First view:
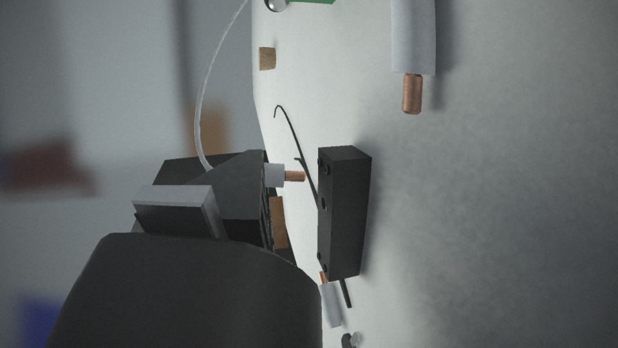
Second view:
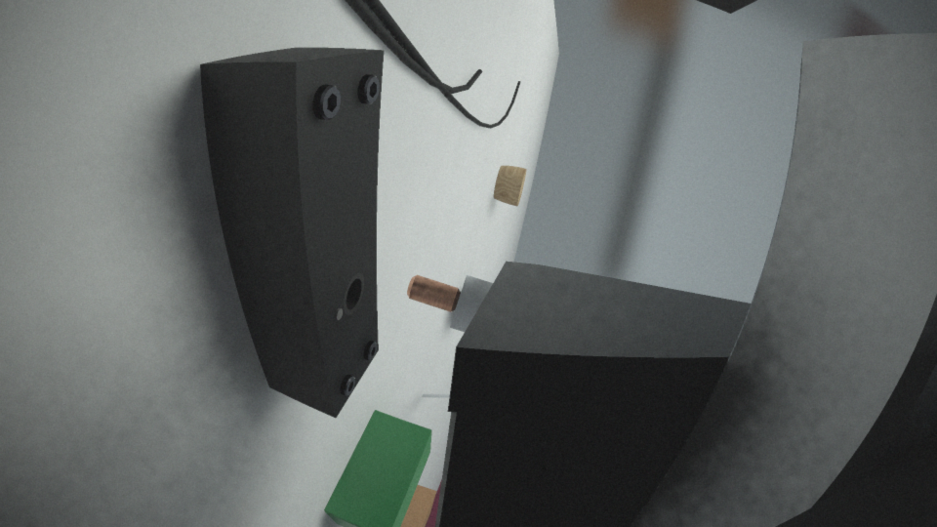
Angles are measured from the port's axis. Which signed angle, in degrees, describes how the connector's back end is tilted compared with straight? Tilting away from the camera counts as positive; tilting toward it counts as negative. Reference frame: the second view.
+8.3°

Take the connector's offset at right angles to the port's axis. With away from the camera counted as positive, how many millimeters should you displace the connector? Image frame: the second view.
-16.9 mm

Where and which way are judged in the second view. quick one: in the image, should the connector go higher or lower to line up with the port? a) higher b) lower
b

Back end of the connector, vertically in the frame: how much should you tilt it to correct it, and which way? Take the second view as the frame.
1.7°, up

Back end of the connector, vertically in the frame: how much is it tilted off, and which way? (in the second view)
1.7°, down
